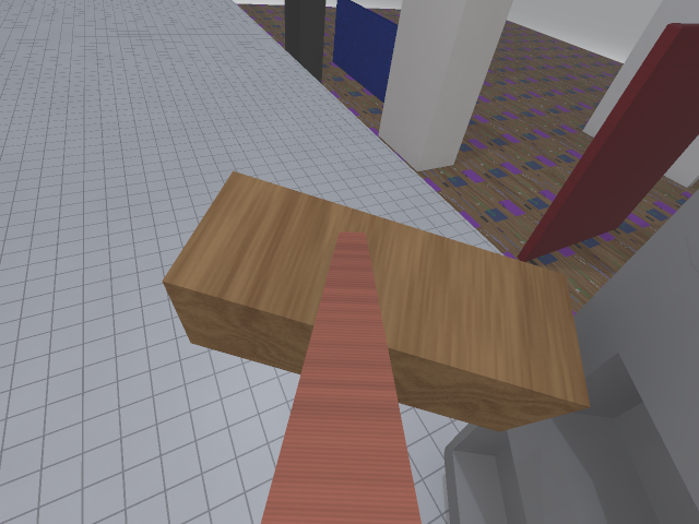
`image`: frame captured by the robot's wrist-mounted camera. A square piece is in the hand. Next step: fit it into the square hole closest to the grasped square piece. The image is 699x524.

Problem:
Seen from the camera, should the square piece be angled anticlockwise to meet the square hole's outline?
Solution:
Yes
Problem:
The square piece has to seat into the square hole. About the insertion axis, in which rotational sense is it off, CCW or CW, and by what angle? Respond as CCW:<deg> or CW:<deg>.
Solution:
CW:9
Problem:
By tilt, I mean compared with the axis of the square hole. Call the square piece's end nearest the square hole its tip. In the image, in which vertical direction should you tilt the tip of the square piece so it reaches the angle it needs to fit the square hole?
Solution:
Up
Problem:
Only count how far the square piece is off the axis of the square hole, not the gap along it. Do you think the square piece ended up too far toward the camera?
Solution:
No
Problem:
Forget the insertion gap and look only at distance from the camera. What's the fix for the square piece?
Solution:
Move it toward the camera.
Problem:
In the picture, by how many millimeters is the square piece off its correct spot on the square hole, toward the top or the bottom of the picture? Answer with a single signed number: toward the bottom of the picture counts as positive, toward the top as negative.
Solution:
-20 mm
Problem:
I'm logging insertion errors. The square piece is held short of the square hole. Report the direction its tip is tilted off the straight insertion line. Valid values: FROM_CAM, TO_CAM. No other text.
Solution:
FROM_CAM
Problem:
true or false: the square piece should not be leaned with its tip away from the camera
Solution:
true
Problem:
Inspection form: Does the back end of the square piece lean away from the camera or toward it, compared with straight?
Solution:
The back end leans 4° toward the camera.
